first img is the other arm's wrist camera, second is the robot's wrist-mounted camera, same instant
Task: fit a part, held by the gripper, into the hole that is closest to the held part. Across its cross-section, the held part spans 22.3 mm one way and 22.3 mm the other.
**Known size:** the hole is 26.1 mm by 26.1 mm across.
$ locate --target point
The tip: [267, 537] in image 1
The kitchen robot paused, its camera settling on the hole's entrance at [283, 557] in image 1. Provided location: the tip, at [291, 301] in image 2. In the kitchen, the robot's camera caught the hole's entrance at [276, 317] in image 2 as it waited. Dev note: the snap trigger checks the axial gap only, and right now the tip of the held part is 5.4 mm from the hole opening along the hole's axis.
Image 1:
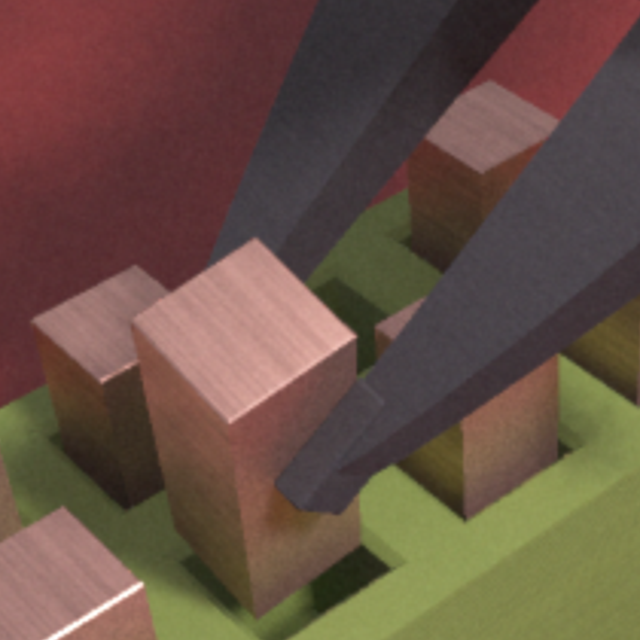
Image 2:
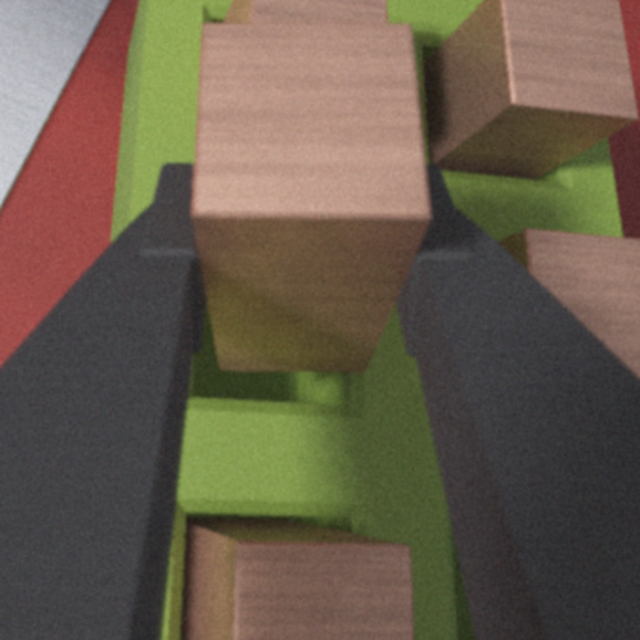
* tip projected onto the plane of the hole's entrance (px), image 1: [271, 559]
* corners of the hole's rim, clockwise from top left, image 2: [202, 233], [350, 246], [353, 405], [194, 396]
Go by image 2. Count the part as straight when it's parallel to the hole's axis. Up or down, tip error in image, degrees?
Down 7°
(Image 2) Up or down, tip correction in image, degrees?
Up 7°
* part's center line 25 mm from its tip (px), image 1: [258, 461]
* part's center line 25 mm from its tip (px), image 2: [296, 244]
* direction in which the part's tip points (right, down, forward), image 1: [-0.01, 0.48, 0.88]
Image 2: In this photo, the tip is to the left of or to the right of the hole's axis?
right
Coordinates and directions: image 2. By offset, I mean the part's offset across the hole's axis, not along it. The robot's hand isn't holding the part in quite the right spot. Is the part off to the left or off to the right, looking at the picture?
It's off to the right.
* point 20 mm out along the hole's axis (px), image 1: [271, 474]
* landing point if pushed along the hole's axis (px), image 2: [283, 306]
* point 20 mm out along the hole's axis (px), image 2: [310, 295]
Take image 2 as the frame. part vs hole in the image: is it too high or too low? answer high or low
high
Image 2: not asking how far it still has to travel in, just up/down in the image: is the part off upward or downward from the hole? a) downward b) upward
b
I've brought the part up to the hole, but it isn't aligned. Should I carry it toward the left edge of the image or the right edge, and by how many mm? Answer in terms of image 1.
The right edge, 2.1 mm
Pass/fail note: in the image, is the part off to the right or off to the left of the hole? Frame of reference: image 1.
Off to the left
